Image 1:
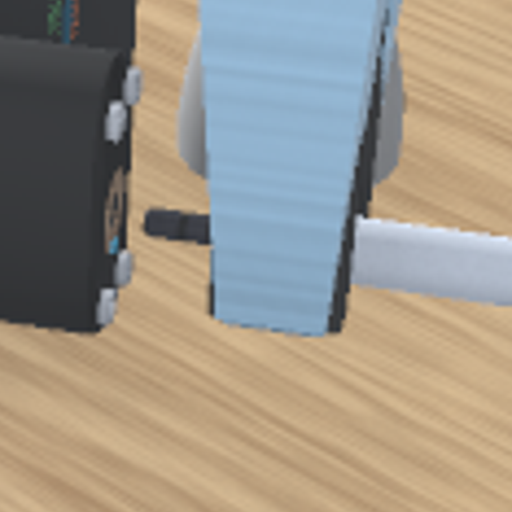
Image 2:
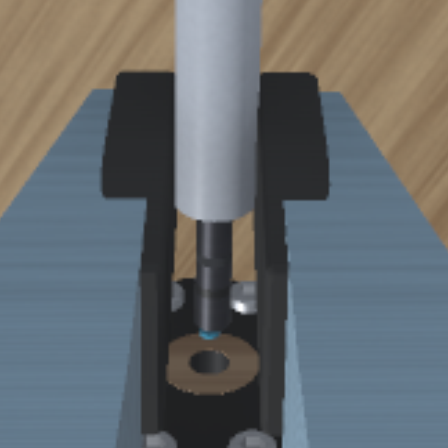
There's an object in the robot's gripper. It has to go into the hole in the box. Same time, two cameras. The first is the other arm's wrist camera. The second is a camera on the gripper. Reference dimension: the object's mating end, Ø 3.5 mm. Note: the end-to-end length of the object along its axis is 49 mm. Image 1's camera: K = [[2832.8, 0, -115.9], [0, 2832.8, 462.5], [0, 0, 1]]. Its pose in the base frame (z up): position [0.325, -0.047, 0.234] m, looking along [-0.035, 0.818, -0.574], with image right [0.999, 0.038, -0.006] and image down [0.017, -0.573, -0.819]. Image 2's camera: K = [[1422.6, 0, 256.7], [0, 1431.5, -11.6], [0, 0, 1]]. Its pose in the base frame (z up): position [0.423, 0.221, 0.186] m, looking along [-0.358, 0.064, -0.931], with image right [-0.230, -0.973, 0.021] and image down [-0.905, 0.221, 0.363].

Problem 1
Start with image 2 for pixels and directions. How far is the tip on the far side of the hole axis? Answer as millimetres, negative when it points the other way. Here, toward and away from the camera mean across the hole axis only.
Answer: 0.7
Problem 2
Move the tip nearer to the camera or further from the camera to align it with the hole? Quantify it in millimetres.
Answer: 0.7 mm nearer
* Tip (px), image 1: [145, 221]
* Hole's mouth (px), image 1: [113, 210]
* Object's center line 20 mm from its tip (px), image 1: [315, 245]
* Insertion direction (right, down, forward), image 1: [-0.96, -0.16, 0.24]
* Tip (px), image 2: [212, 325]
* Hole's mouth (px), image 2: [209, 362]
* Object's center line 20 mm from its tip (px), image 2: [216, 144]
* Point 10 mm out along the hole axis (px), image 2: [210, 275]
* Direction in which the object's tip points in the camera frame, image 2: [-0.03, 0.93, 0.37]
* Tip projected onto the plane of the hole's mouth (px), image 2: [212, 358]
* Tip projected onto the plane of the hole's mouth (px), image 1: [113, 216]
